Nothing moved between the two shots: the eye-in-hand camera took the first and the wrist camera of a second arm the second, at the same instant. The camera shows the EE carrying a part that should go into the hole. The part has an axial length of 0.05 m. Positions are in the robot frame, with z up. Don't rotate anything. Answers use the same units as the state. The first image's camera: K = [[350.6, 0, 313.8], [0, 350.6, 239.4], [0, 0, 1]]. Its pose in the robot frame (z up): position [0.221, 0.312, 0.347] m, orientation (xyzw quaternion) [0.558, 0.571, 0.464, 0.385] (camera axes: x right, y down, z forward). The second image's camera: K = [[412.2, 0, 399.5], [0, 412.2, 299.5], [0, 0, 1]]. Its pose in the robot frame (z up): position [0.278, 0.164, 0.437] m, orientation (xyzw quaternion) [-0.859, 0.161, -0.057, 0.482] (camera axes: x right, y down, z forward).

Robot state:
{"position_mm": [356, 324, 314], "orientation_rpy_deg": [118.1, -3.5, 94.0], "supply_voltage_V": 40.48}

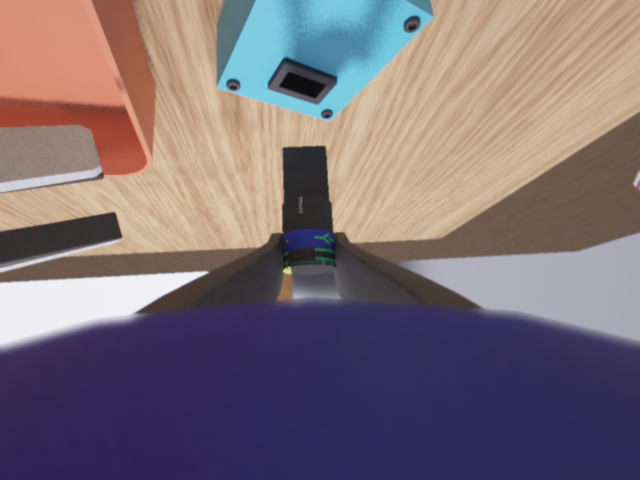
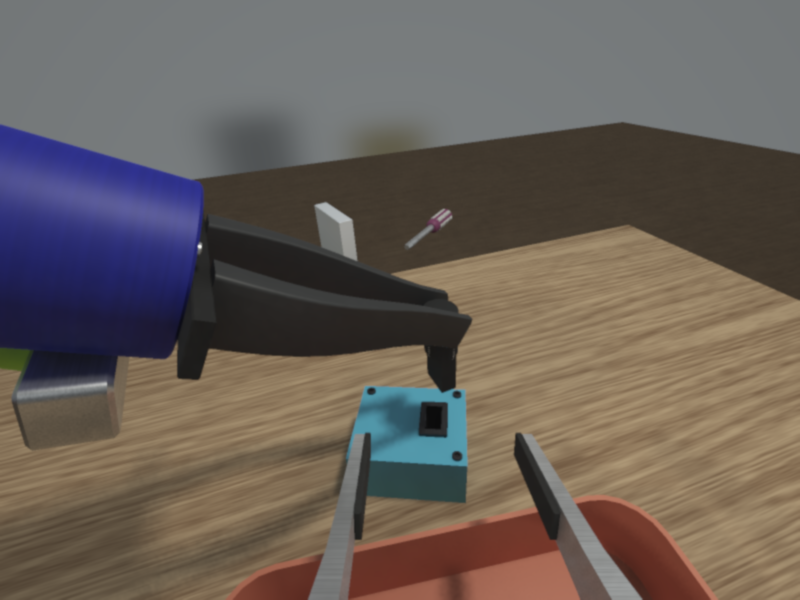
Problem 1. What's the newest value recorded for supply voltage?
40.48 V
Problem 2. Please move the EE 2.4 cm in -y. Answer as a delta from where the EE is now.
[0, -24, 0]
